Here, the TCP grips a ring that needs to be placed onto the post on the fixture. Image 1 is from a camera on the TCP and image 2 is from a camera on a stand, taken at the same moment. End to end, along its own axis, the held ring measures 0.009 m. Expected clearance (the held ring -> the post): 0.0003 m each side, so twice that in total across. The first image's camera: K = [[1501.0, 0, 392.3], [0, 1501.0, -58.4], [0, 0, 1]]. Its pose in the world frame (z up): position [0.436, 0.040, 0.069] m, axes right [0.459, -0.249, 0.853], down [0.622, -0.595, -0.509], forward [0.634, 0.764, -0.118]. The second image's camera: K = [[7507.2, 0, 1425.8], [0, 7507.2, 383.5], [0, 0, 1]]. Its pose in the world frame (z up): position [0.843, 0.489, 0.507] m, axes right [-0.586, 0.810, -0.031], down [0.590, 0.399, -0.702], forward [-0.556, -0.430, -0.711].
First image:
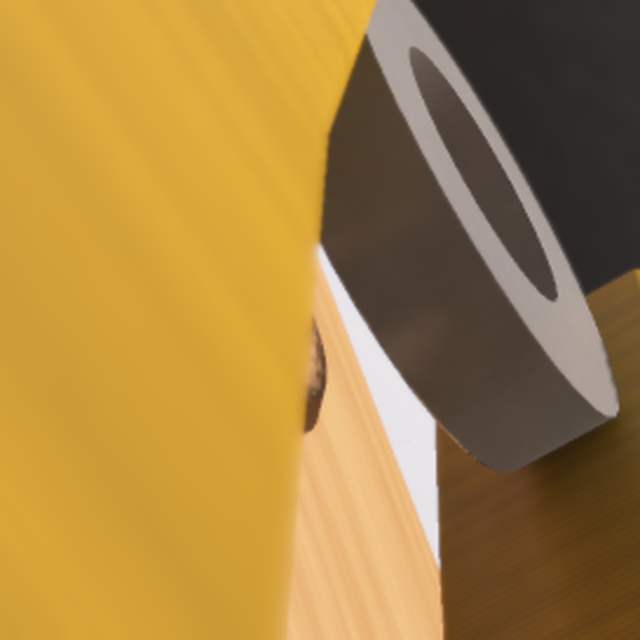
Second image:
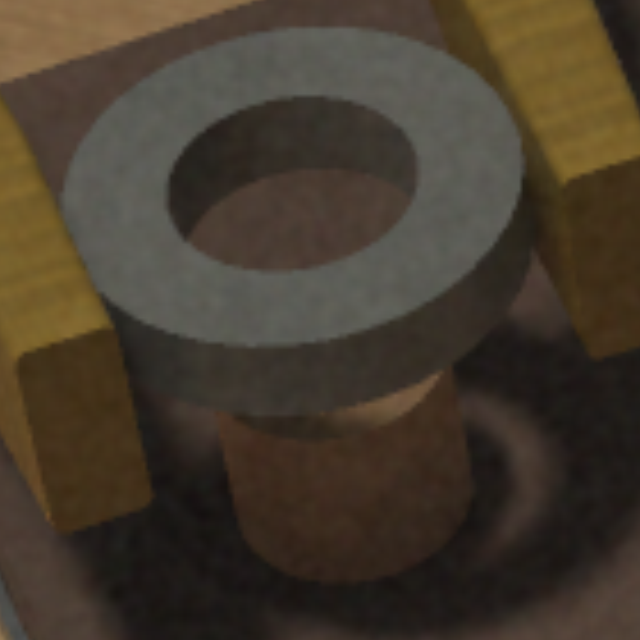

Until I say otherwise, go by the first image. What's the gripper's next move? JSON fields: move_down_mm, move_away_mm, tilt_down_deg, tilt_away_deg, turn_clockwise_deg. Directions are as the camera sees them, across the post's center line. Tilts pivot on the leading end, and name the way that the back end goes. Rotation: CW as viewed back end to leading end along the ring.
{"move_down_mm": -0.1, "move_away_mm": -0.2, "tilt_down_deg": 0, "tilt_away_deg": 0, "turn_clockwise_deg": 0}
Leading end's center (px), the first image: [385, 227]
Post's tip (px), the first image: [267, 292]
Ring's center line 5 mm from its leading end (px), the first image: [440, 196]
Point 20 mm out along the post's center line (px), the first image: [486, 167]
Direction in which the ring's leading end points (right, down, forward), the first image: [-0.85, 0.51, 0.12]
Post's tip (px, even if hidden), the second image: [324, 338]
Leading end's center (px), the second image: [306, 255]
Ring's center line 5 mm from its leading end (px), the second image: [298, 214]
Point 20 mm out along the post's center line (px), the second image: [293, 178]
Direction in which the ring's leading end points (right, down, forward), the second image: [0.03, 0.70, 0.71]
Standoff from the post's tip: 10.8 mm
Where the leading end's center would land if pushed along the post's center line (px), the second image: [322, 340]
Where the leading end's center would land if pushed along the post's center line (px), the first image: [269, 293]
